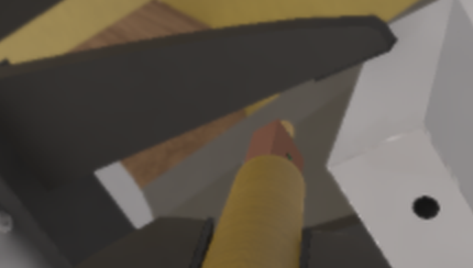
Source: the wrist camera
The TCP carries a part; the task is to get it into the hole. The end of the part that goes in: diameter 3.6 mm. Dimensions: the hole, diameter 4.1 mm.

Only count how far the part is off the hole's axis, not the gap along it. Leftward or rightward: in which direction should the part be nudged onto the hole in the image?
Rightward
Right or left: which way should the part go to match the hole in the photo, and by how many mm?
Right, 23.7 mm
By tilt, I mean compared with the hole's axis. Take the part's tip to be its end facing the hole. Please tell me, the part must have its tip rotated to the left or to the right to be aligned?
To the right.
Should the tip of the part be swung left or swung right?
It should be swung right.
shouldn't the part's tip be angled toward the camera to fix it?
yes
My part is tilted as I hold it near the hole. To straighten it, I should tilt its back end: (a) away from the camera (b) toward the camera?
a
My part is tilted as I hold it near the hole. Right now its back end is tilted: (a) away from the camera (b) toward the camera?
b
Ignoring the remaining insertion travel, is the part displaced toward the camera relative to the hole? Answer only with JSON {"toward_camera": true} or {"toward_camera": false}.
{"toward_camera": true}
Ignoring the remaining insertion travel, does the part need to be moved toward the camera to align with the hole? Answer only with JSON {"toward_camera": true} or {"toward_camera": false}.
{"toward_camera": false}
